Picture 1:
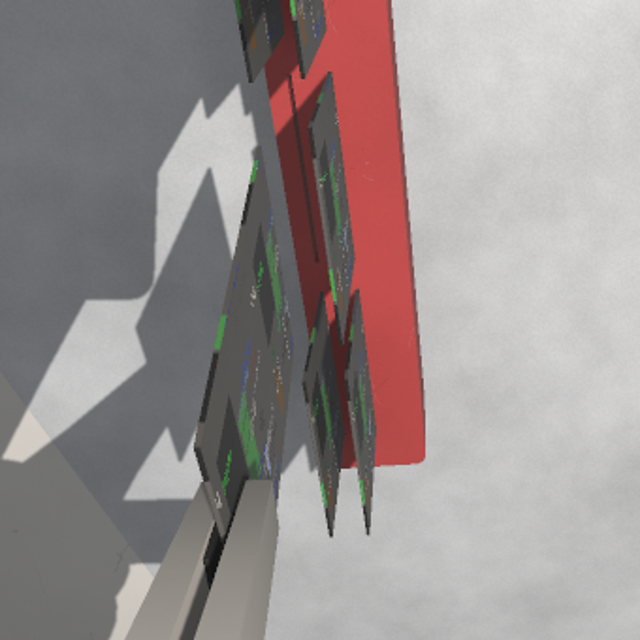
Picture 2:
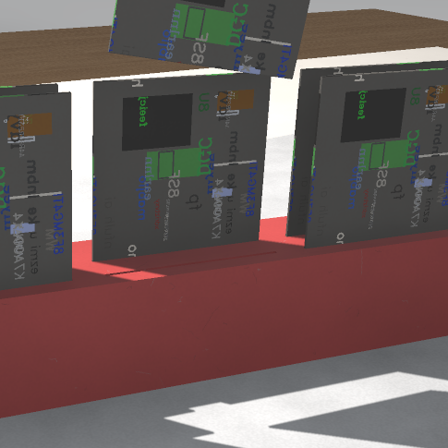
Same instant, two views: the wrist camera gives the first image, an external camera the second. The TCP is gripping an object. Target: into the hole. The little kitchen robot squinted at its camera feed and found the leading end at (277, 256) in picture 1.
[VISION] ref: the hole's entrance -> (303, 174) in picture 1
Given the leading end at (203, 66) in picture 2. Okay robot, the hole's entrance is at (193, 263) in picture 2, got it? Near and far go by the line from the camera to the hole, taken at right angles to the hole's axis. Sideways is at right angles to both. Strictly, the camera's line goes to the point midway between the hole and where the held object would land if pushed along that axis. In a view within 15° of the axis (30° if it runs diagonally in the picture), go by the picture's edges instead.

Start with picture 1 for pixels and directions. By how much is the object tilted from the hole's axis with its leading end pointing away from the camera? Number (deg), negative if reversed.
-8
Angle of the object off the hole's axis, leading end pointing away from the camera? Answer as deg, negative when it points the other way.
-8
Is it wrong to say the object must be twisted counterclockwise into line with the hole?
No
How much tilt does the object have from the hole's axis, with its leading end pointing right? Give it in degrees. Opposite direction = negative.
-5
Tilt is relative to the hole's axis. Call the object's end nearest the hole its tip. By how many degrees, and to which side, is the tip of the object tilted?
5° to the left
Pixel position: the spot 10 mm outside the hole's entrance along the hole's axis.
(299, 186)
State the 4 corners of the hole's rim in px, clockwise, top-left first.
(286, 78), (291, 78), (318, 259), (314, 259)
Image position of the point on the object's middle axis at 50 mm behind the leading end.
(255, 407)
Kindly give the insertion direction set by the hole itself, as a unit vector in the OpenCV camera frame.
[-0.03, -0.56, 0.83]
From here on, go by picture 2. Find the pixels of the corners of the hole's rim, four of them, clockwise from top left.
(108, 273), (272, 251), (274, 253), (109, 275)
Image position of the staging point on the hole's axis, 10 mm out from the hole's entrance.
(195, 230)
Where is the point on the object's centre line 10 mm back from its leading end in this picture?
(211, 28)
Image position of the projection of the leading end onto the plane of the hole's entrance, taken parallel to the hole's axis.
(193, 263)
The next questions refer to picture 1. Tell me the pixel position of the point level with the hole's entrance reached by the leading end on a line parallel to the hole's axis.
(303, 174)
